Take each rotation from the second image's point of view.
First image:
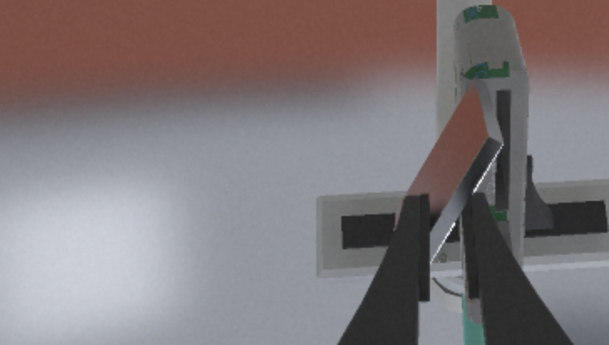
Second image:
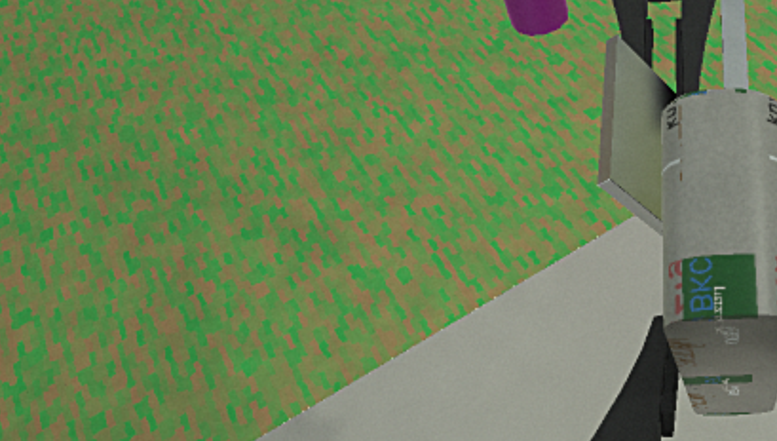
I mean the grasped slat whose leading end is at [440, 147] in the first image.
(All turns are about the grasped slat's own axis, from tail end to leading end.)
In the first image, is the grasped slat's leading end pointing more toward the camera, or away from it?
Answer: Away
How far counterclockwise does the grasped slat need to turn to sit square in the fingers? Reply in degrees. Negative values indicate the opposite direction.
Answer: -31.9
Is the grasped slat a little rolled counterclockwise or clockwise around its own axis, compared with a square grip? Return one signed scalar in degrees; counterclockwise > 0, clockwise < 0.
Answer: 31.9
